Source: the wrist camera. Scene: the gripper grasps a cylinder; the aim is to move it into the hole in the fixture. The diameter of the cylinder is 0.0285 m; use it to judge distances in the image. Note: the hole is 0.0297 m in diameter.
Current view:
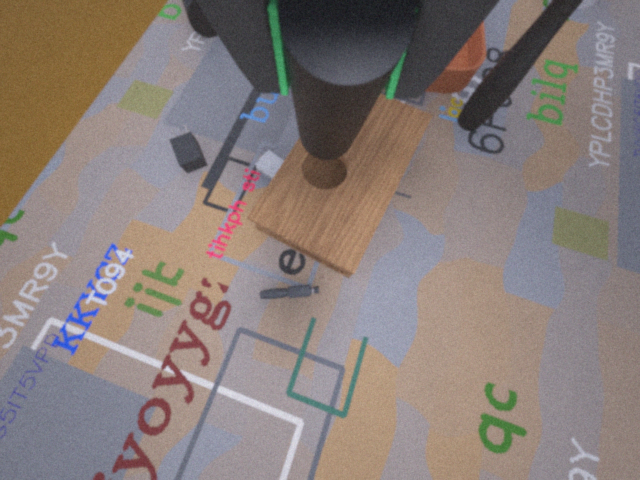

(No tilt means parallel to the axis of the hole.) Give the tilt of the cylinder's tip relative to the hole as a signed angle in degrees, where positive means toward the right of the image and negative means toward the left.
-2.4°
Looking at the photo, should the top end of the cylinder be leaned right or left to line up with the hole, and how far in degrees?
Left, 2.4°
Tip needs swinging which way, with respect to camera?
Toward the camera.
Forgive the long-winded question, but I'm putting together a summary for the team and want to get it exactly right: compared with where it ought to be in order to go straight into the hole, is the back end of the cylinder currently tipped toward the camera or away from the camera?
Toward
